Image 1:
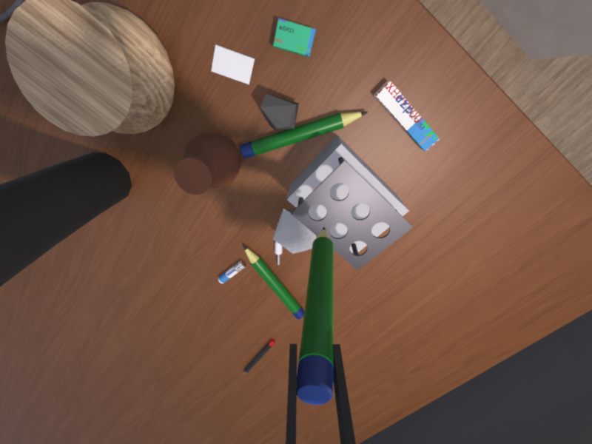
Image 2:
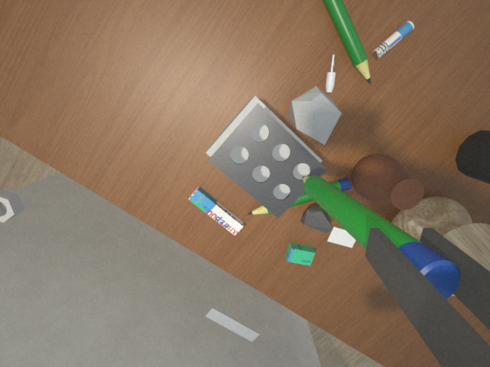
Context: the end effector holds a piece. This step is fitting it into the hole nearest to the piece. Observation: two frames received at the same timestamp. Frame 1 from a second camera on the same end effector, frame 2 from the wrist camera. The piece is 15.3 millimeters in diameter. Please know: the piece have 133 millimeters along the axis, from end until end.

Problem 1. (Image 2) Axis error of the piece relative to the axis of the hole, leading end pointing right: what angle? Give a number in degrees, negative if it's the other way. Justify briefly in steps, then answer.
Leading end at (303, 177)
50 mm back along its center line: (328, 196)
If it were straight, that would be at (323, 200)
The difference has a component of 4.7 px right
At about 1.59 px/mm, that's 4.7 / 1.59 = 3.0 mm
Its back end leans asin(3.0 / 50) = 3° that way, so its leading end points left
Answer: -3
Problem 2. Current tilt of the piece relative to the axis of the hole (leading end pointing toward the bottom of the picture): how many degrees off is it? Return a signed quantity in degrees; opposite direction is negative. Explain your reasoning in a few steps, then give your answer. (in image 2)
Leading end at (303, 177)
50 mm back along its center line: (328, 196)
If it were straight, that would be at (323, 200)
The difference has a component of 3.7 px toward the top of the picture
At about 1.5 px/mm, that's 3.7 / 1.5 = 2.5 mm
Its back end leans asin(2.5 / 50) = 3° that way, so its leading end points toward the bottom of the picture
Answer: 3
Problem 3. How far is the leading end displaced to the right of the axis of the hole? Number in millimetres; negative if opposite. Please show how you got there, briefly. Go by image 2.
Leading end at (303, 177), hole at (301, 171)
Gap along the axis ≈ 24.1 mm
Pushed straight in, it lands at (296, 169)
Its miss has a component of 5.5 px left
Scale that way ≈ 1.09 px/mm
Offset = 5.5 / 1.09 = 5.0 mm
Answer: -5.0
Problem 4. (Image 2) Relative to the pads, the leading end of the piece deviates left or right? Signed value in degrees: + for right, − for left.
-6
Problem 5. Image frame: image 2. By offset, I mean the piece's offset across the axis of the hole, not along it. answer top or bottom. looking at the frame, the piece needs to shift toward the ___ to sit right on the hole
bottom
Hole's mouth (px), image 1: (317, 212)
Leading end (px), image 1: (324, 228)
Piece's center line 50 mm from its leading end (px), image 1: (321, 266)
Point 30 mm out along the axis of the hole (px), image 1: (317, 228)
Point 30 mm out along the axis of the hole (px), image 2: (311, 182)
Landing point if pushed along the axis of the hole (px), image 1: (323, 215)
